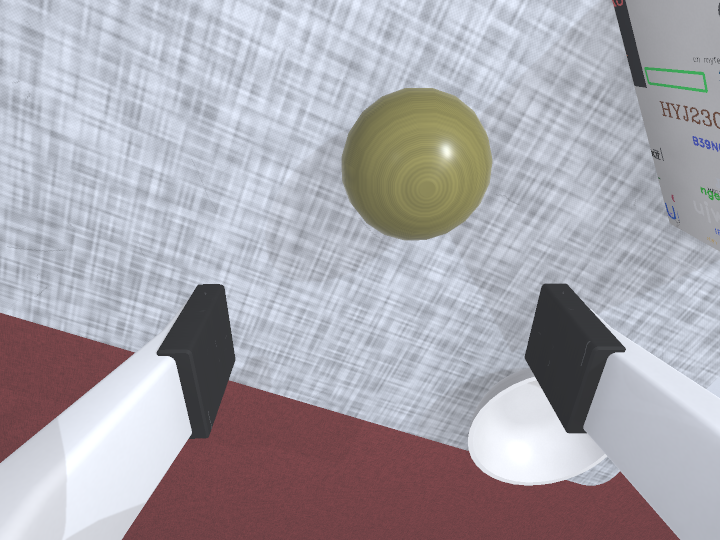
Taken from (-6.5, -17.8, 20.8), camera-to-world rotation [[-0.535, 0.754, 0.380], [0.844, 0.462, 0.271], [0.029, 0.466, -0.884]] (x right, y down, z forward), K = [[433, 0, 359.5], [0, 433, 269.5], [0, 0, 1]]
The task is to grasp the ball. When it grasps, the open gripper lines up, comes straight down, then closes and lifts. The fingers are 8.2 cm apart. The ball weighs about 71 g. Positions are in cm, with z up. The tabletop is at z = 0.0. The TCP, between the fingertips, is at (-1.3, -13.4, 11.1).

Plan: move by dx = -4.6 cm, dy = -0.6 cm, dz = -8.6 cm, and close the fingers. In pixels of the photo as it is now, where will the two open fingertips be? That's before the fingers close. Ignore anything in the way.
(314, 111) and (517, 113)

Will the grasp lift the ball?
Yes

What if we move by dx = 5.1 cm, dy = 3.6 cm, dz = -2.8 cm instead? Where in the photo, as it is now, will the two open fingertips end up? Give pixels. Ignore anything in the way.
(276, 413) and (483, 411)

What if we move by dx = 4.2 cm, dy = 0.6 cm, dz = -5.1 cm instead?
(231, 331) and (428, 329)
